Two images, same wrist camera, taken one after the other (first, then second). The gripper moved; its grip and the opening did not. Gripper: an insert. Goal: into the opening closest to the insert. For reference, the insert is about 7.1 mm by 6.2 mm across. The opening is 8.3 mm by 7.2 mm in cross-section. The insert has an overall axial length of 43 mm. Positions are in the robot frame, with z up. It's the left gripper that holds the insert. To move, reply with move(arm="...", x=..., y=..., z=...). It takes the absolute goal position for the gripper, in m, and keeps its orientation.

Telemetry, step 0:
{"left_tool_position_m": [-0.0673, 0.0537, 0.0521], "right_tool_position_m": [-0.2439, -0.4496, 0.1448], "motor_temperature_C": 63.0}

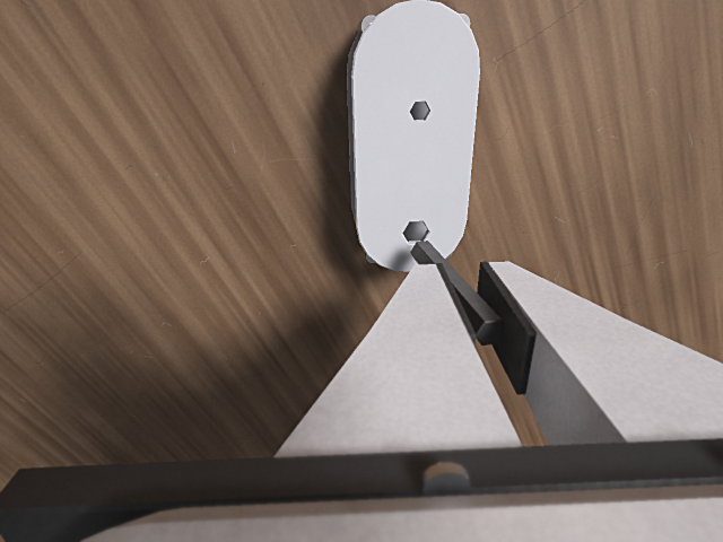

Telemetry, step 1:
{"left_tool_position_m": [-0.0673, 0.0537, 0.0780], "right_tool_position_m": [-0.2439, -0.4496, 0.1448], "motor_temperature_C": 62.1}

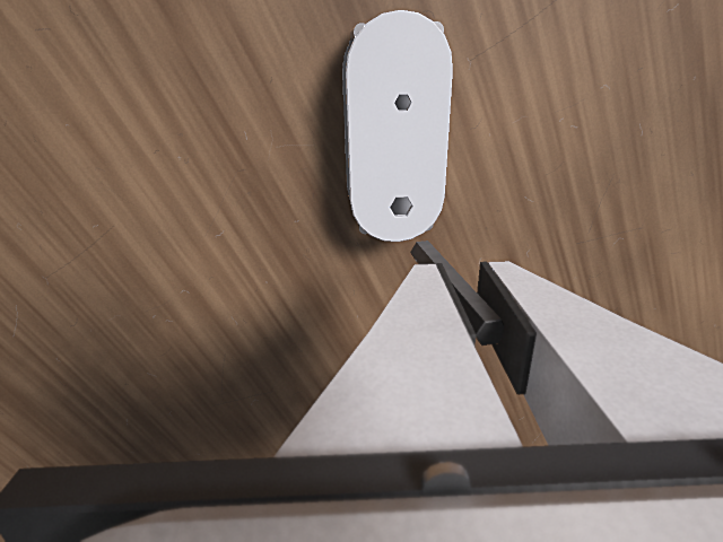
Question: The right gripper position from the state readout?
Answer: [-0.2439, -0.4496, 0.1448]
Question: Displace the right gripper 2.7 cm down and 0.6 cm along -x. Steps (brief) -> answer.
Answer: Now at [-0.2439, -0.4496, 0.1448]
Move by [-0.0060, 0.0000, -0.0270]
x: -0.2439 - 0.0060 = -0.2499
y: -0.4496 + 0.0000 = -0.4496
z: 0.1448 - 0.0270 = 0.1178
Answer: move(arm="right", x=-0.2499, y=-0.4496, z=0.1178)
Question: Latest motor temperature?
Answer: 62.1 C
